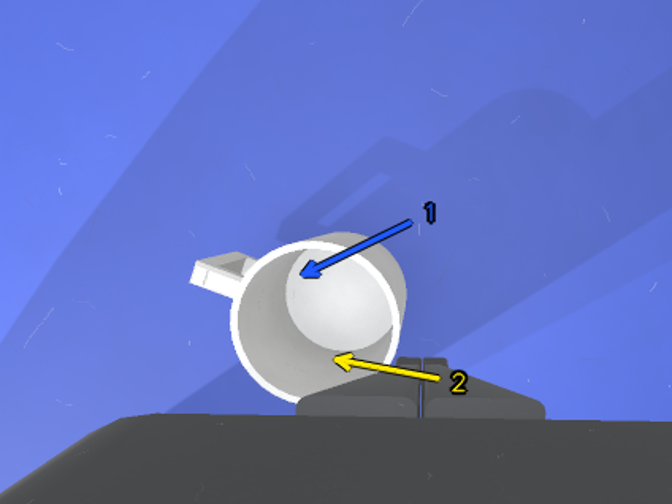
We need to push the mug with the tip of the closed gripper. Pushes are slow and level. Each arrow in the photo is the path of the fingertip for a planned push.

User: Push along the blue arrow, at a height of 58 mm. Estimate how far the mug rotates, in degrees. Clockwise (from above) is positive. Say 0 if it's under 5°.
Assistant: -31
